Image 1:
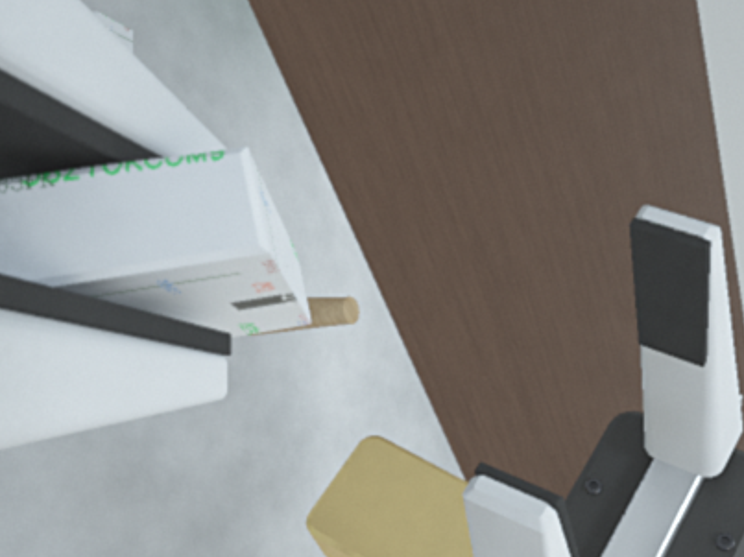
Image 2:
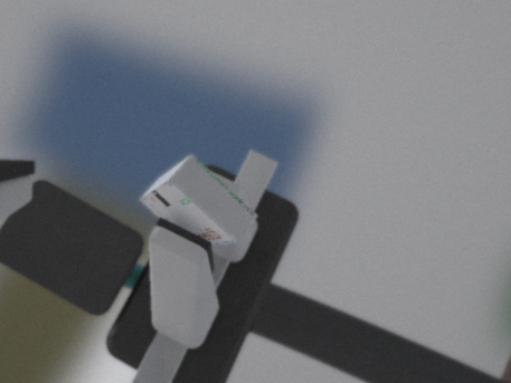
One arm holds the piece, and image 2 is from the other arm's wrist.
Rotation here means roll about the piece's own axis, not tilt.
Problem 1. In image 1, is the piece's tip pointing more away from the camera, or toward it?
Away
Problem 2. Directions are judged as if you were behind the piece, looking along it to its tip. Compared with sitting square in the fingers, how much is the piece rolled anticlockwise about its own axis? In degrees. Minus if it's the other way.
12
